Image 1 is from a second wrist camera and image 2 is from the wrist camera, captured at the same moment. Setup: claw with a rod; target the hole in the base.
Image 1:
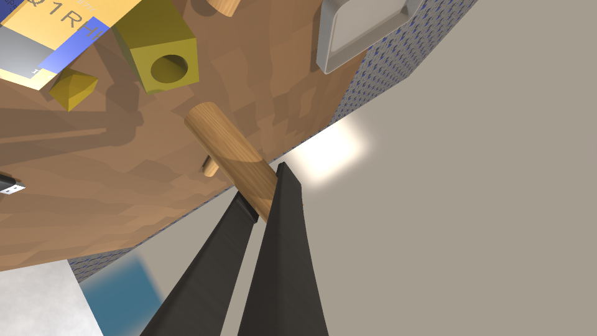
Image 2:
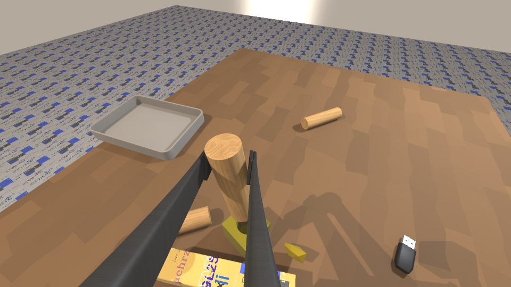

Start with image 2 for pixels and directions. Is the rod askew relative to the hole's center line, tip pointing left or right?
right
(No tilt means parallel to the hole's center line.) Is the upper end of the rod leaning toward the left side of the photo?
Yes
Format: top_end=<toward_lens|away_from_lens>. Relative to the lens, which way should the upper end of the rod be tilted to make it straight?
top_end=toward_lens
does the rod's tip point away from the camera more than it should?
no
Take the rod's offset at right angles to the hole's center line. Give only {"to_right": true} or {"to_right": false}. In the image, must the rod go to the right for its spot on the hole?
{"to_right": true}
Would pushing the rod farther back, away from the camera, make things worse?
No
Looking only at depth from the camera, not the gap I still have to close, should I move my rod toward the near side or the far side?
Toward the far side.
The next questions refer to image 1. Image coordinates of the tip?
[201, 116]
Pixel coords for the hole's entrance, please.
[170, 69]
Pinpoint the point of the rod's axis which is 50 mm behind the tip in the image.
[254, 178]
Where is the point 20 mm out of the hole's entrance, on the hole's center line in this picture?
[185, 93]
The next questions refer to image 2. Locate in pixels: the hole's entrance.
[247, 223]
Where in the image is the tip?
[243, 209]
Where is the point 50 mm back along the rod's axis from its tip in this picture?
[232, 176]
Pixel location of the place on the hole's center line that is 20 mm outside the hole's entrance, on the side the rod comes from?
[247, 215]
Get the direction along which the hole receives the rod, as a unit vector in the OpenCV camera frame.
[-0.01, 0.68, 0.73]
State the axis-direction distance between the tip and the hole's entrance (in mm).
43 mm
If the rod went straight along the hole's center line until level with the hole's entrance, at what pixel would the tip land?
[244, 227]
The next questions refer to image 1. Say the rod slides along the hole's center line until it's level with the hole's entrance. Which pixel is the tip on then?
[167, 63]
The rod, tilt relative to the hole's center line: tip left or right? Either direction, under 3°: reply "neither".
left
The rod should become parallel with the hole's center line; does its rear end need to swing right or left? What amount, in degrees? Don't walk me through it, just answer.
left, 7.3°
